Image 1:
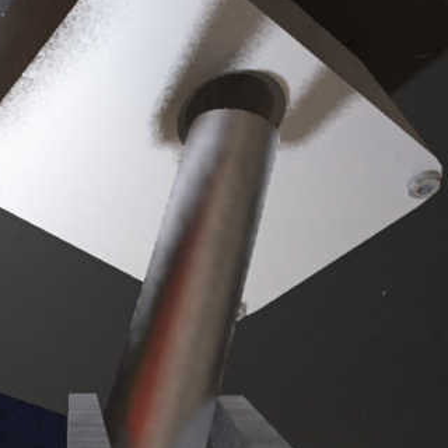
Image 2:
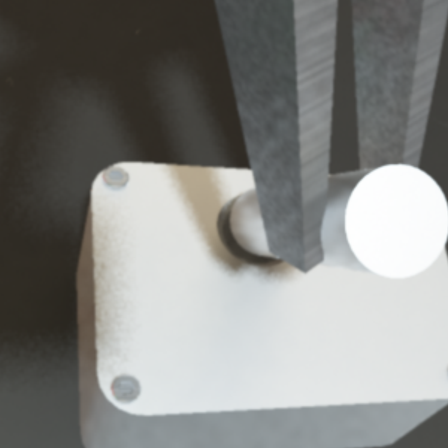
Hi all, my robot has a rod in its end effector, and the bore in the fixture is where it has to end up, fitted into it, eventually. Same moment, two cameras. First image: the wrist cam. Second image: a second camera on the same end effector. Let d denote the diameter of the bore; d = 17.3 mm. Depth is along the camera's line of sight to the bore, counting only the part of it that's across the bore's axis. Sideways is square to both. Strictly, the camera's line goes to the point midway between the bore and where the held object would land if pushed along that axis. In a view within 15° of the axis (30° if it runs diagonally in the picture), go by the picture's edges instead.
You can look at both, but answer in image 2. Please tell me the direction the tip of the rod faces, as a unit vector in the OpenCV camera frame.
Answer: [-0.35, -0.04, 0.94]
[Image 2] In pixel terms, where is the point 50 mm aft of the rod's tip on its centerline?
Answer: x=333, y=221
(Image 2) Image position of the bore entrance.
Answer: x=258, y=229
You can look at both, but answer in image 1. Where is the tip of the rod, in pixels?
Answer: x=233, y=136
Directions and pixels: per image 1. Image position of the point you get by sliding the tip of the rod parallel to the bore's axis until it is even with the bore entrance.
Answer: x=226, y=120
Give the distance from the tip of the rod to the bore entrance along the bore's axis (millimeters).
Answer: 6 mm
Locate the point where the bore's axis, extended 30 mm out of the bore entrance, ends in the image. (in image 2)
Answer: x=294, y=160
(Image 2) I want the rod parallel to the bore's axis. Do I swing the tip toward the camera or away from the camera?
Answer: Toward
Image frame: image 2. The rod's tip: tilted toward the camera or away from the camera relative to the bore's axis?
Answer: Away
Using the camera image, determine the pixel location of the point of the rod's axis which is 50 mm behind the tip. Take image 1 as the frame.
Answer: x=166, y=381
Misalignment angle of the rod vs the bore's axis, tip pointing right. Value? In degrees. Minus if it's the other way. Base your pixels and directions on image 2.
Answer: -12.8
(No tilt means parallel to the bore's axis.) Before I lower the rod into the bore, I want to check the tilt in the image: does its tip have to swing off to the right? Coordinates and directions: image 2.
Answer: Yes
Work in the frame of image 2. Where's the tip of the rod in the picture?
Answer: x=264, y=220
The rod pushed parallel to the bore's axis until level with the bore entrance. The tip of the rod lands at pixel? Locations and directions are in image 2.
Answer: x=258, y=232
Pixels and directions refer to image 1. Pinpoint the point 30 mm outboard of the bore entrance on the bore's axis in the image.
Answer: x=272, y=218
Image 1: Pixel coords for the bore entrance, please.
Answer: x=230, y=117
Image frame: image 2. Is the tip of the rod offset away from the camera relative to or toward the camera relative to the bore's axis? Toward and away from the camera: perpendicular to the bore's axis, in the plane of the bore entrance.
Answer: Toward
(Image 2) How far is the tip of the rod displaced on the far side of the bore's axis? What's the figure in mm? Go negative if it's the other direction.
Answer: -1
